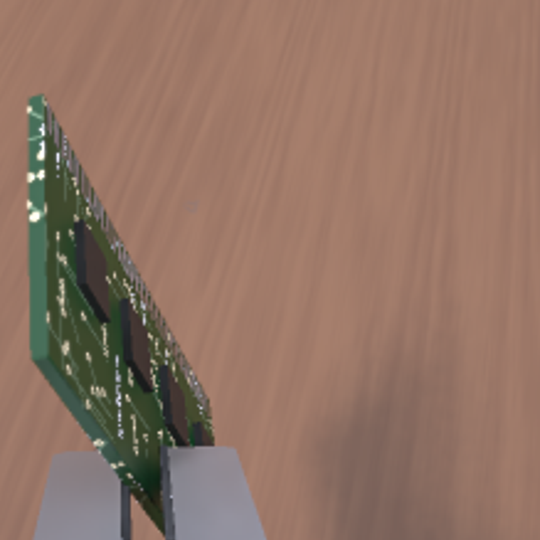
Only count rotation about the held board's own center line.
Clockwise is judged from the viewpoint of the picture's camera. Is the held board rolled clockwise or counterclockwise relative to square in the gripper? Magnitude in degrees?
16° counterclockwise
